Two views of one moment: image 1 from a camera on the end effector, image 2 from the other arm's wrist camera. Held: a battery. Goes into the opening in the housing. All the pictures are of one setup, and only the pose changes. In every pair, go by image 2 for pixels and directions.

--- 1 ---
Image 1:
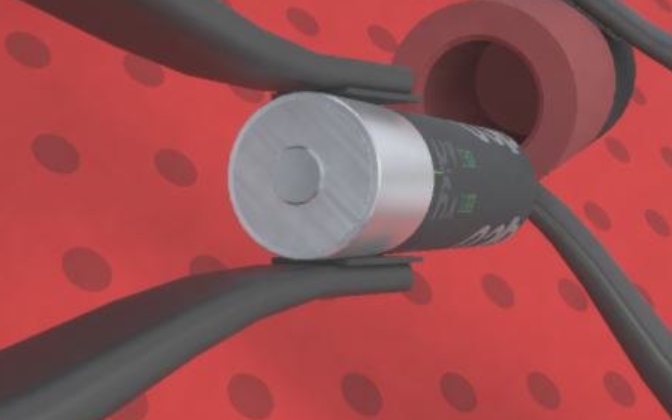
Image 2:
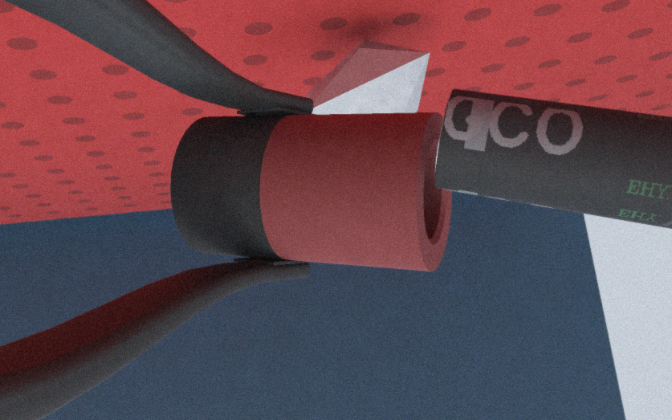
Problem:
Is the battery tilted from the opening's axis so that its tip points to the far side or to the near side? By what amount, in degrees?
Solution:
7° to the near side
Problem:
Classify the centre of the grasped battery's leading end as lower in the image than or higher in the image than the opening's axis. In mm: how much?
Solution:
10.1 mm higher
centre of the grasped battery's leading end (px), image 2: [443, 138]

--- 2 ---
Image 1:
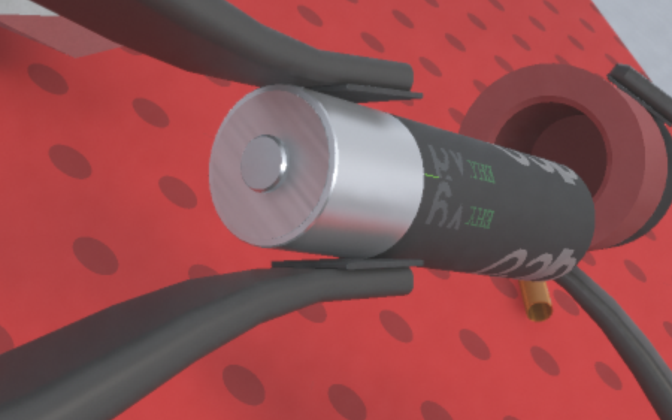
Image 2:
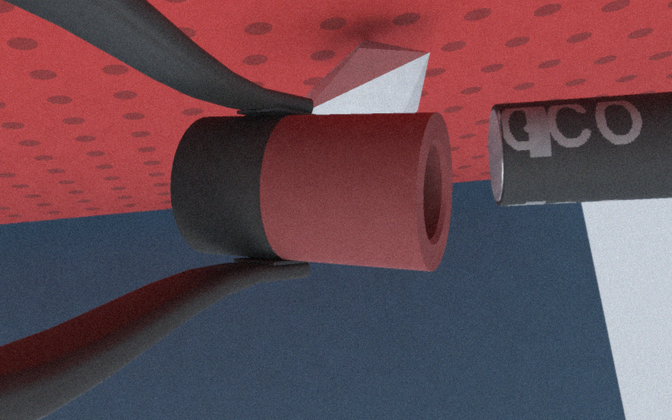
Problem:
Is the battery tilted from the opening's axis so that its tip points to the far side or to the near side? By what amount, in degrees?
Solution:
16° to the near side
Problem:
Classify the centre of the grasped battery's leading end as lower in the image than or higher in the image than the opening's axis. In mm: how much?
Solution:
7.0 mm higher
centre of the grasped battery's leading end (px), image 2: [494, 155]

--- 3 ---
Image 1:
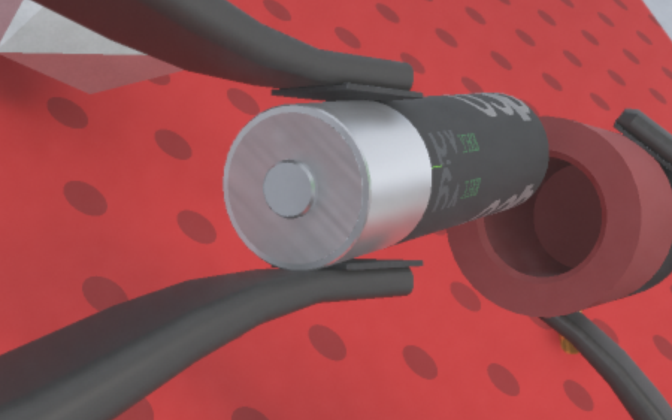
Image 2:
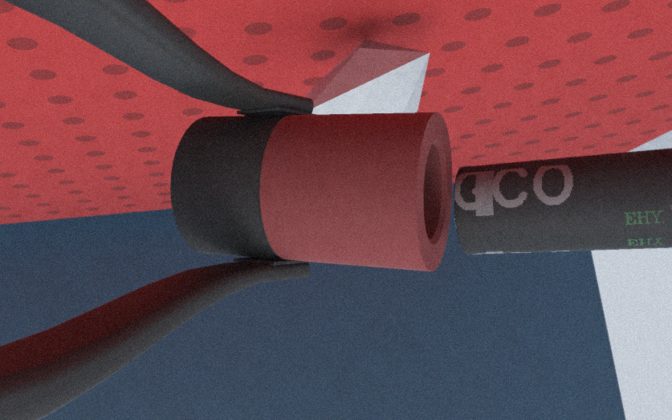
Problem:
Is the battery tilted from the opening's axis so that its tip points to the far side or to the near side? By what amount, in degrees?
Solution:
2° to the far side
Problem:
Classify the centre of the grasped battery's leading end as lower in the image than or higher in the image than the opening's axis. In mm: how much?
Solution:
3.6 mm lower
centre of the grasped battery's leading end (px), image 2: [463, 210]

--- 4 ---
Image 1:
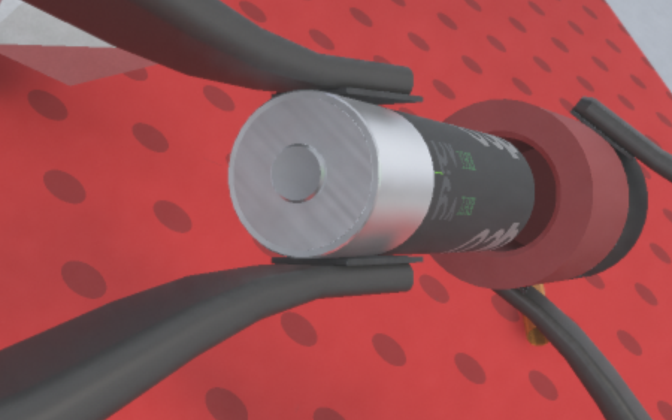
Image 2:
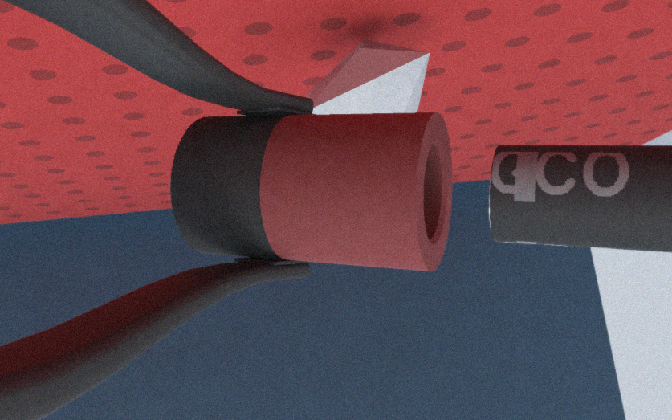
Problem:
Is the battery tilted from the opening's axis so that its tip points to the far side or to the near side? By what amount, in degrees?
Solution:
0°
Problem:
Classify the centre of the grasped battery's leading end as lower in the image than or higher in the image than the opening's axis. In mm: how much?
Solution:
0.1 mm higher
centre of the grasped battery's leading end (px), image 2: [495, 193]
